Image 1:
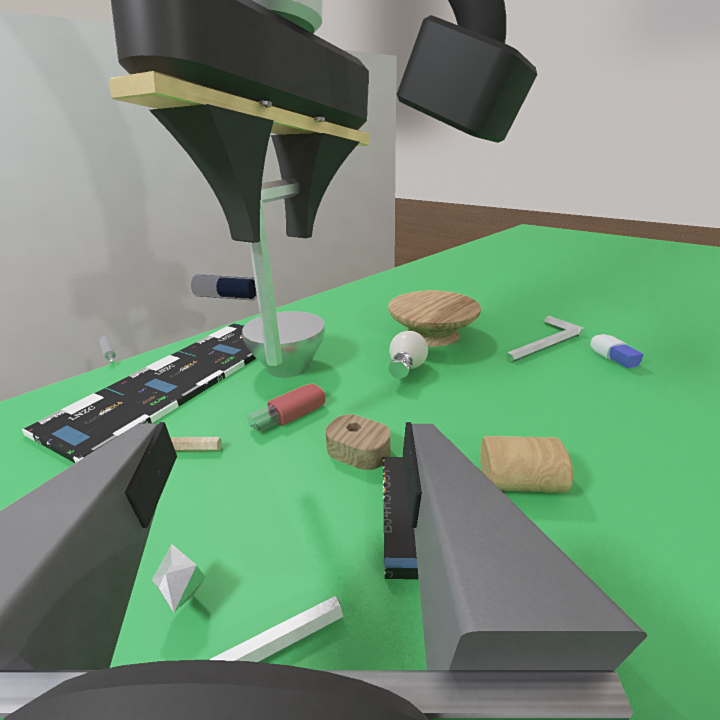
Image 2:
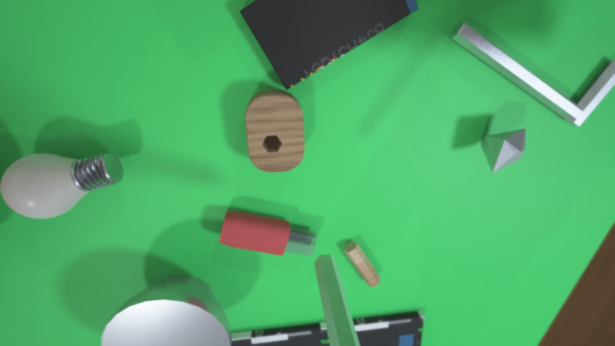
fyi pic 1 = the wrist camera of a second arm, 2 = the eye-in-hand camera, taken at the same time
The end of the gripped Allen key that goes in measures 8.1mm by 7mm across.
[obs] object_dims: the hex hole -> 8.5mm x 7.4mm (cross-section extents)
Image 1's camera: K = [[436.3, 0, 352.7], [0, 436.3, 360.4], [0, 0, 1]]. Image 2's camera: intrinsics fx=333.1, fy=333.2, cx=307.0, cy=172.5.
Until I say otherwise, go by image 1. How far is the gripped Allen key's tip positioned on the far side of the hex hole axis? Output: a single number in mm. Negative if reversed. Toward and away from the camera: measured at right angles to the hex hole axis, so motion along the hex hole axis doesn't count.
8

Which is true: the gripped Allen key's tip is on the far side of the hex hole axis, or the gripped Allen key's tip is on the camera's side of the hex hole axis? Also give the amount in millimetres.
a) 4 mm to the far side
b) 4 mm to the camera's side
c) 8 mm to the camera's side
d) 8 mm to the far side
d
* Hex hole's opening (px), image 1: (353, 426)
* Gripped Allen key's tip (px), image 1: (274, 363)
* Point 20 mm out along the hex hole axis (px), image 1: (352, 395)
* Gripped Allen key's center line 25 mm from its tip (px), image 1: (268, 317)
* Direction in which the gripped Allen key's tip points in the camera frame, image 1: [0.04, 0.88, 0.47]
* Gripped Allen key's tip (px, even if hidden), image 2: (324, 261)
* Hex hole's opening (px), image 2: (271, 144)
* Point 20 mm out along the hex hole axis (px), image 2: (272, 159)
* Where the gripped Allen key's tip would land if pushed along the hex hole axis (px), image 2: (312, 211)
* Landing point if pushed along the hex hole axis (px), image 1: (283, 424)
